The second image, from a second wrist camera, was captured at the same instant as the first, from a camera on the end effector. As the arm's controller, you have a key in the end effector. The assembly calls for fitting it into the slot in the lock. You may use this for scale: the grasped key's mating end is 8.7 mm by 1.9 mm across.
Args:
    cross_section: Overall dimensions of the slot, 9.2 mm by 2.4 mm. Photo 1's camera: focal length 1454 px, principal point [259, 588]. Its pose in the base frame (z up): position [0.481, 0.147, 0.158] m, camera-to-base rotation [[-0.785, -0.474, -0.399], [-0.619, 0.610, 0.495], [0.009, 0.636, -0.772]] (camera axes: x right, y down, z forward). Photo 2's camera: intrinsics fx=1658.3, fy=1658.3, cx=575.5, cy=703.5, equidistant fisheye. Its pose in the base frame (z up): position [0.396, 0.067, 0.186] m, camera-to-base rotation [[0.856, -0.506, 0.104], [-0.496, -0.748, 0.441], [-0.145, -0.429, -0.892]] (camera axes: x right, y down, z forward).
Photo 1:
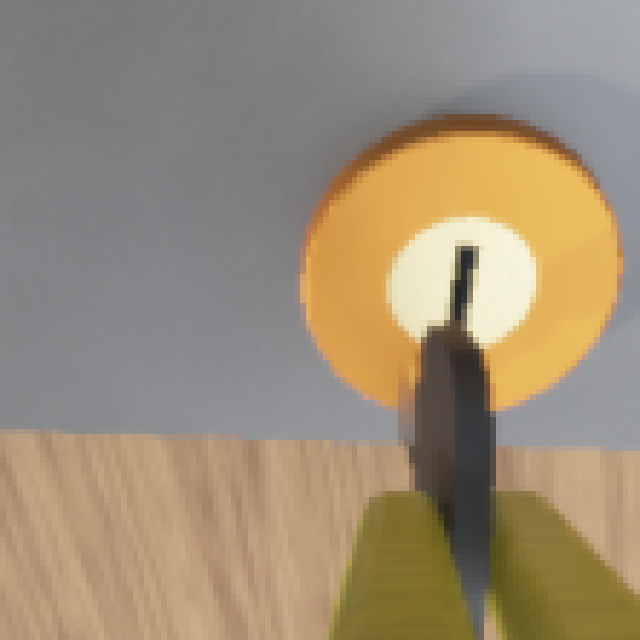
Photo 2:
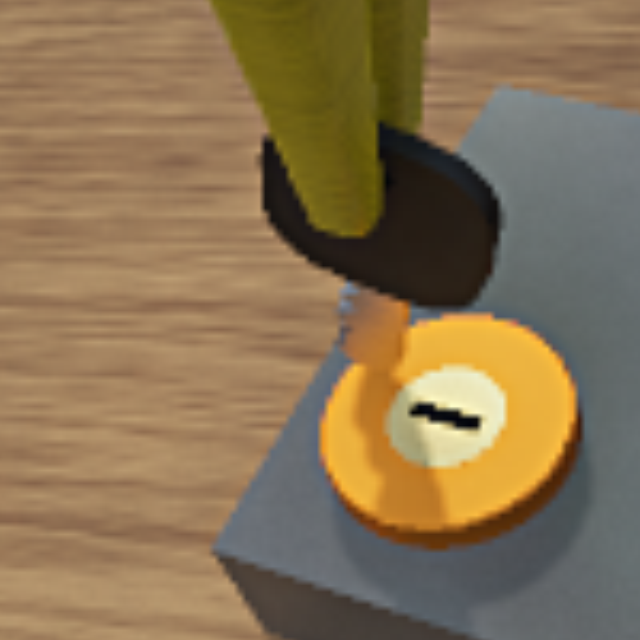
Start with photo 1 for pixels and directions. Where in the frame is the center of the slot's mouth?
[462, 286]
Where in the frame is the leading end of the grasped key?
[406, 398]
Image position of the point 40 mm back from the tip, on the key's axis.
[460, 520]
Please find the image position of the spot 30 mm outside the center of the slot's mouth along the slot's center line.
[504, 453]
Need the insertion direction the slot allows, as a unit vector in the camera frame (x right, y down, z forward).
[-0.01, -0.64, 0.77]
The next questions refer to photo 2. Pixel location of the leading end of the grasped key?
[368, 362]
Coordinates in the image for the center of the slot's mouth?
[446, 416]
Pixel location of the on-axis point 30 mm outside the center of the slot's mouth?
[387, 256]
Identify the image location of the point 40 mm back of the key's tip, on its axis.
[381, 170]
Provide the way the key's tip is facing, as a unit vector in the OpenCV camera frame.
[-0.14, 0.32, 0.94]
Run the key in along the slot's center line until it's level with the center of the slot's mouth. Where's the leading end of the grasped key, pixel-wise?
[369, 364]
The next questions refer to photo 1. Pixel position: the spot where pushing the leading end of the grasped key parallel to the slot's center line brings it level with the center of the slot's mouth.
[406, 395]
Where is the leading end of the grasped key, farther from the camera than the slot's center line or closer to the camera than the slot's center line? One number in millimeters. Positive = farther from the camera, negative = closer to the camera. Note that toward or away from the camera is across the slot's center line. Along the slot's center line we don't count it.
11.3
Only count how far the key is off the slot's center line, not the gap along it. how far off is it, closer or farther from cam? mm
farther, 11.3 mm
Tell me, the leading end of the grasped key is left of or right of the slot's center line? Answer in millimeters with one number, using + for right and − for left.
-7.8
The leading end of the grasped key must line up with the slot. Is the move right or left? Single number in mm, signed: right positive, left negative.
7.8
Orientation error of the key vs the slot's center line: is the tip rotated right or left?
left
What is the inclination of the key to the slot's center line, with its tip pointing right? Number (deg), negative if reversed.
-5
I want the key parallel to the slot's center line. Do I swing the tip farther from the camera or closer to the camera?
closer
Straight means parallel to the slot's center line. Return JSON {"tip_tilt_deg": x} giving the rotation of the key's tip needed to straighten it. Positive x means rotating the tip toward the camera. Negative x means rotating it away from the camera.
{"tip_tilt_deg": 17}
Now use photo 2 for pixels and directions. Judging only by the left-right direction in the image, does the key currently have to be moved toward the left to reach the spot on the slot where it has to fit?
No
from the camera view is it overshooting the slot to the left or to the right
to the left
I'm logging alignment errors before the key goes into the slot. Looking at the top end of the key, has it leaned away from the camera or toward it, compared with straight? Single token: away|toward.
toward
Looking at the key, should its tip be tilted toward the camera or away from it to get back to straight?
toward
